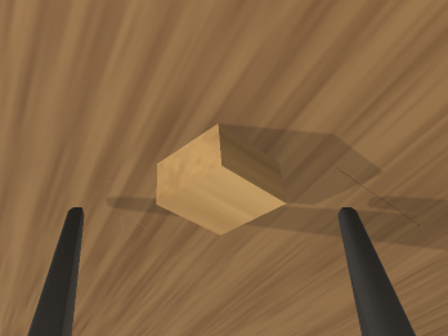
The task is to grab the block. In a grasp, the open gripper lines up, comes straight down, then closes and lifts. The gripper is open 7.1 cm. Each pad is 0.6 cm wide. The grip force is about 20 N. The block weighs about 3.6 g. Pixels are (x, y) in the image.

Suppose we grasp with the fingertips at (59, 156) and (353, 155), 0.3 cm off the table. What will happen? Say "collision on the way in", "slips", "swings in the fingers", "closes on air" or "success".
slips
